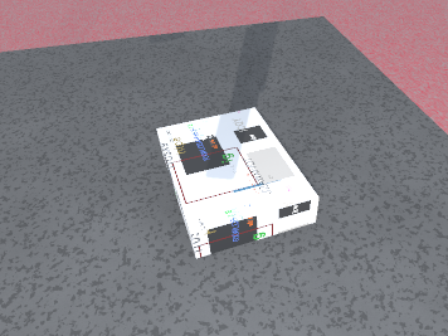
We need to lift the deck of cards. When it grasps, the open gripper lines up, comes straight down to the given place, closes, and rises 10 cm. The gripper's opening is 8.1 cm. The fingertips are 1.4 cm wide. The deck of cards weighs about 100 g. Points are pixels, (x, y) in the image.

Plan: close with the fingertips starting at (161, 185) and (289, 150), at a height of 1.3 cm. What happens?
It's held firmly, and lifts cleanly.
